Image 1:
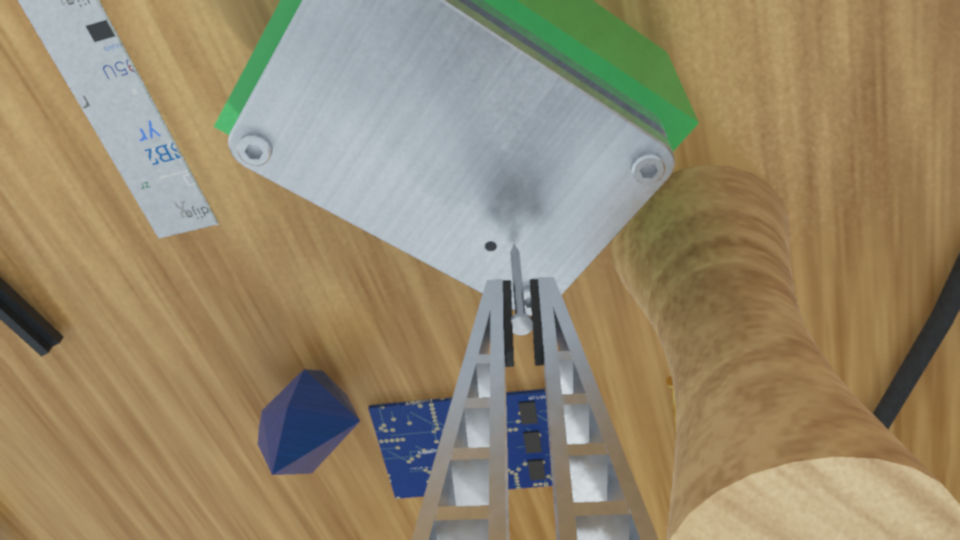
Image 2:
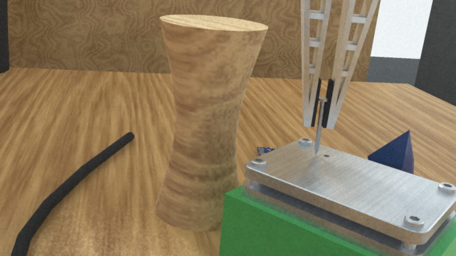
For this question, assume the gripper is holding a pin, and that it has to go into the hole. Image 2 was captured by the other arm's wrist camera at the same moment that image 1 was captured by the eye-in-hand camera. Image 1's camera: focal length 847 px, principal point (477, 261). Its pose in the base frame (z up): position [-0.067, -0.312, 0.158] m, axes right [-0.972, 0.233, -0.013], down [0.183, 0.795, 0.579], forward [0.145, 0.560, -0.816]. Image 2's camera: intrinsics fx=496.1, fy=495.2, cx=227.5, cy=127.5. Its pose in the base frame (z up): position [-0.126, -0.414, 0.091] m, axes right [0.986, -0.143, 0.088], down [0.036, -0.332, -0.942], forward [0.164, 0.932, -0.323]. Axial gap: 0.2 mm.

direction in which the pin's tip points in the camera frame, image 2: [-0.06, 0.95, 0.32]
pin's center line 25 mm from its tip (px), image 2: (322, 102)
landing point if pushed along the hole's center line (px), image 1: (514, 244)
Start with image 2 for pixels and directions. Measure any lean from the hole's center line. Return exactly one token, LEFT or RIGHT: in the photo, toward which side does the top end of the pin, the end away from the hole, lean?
LEFT
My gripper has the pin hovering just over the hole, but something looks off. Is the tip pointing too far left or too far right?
Too far right.
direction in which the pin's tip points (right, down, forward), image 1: [-0.01, -0.58, 0.82]
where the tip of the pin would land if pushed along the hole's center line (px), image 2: (315, 155)
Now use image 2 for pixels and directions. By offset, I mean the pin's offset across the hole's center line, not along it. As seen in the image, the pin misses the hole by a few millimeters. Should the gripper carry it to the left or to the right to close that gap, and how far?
To the right, 4.8 mm
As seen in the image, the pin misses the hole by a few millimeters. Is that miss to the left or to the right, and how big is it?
To the left, 4.8 mm
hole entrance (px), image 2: (326, 155)
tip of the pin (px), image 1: (514, 244)
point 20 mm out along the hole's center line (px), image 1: (490, 305)
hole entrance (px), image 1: (490, 246)
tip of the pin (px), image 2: (315, 154)
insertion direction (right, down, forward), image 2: [-0.09, 0.94, 0.32]
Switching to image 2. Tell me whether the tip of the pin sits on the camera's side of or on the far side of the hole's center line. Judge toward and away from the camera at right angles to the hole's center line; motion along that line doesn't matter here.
camera's side
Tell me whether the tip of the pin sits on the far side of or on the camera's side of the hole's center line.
camera's side
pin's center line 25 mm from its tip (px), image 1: (520, 319)
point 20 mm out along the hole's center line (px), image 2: (333, 114)
